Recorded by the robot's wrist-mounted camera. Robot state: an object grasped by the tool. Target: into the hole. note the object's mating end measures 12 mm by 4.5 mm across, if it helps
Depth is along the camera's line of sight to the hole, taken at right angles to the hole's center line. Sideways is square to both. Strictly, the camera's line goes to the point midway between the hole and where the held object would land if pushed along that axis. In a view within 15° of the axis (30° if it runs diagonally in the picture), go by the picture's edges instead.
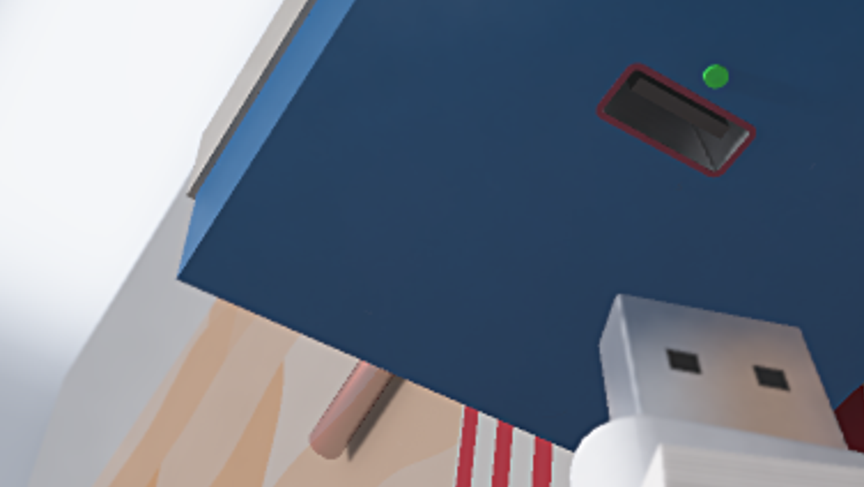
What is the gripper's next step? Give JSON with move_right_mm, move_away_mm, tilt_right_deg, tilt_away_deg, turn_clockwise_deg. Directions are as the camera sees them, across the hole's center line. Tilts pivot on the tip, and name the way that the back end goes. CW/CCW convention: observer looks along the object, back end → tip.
{"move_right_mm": 4.3, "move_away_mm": 2.0, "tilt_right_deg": 3, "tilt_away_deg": 4, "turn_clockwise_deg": 20}
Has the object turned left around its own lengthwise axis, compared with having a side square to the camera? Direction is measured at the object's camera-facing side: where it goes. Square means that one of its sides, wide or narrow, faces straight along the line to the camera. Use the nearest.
No
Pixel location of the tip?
(698, 335)
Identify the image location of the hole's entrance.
(676, 121)
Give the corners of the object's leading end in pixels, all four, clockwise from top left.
(616, 290), (801, 325), (777, 379), (597, 345)
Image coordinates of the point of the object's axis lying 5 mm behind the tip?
(713, 390)
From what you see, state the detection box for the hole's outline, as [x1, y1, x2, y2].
[601, 67, 751, 172]
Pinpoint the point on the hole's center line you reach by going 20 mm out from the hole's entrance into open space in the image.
(744, 272)
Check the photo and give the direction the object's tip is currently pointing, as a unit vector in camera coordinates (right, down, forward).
[0.05, -0.45, 0.89]
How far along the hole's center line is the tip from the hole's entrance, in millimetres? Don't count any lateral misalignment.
26.3 mm
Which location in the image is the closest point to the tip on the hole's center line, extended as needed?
(772, 334)
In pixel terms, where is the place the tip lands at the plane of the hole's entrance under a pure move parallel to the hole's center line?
(620, 122)
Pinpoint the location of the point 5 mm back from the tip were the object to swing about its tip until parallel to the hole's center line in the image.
(719, 392)
